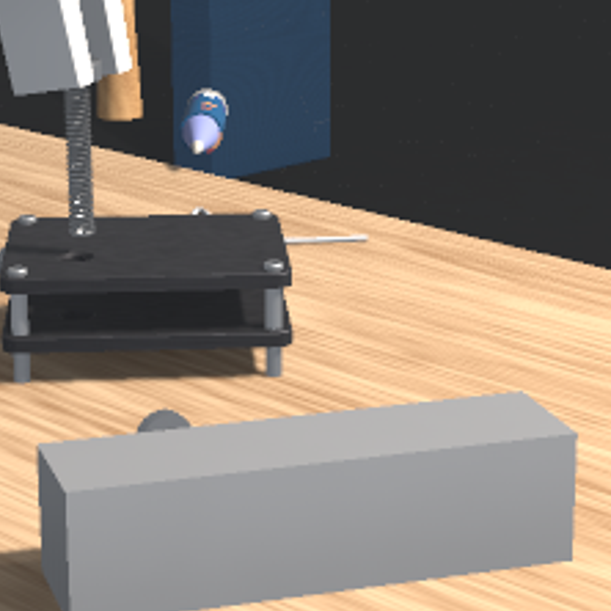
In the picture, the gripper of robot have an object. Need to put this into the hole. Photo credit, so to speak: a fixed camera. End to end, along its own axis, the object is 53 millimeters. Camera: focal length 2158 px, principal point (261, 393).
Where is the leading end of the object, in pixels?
(82, 233)
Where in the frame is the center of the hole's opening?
(75, 256)
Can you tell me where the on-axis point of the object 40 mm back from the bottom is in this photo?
(77, 102)
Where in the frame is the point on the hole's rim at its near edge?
(75, 260)
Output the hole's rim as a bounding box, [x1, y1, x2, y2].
[60, 252, 90, 260]
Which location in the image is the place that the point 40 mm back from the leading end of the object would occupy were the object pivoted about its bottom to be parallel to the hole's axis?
(77, 102)
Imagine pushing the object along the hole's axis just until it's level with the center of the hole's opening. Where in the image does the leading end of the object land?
(82, 253)
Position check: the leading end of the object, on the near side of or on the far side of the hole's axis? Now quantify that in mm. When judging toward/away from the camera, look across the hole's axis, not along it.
Hard to tell from this view: somewhere between 2 mm to the far side and 15 mm to the far side. I'd look again from closer, or from another side.
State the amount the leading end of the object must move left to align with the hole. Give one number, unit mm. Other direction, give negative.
2
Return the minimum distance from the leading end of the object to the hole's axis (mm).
4 mm
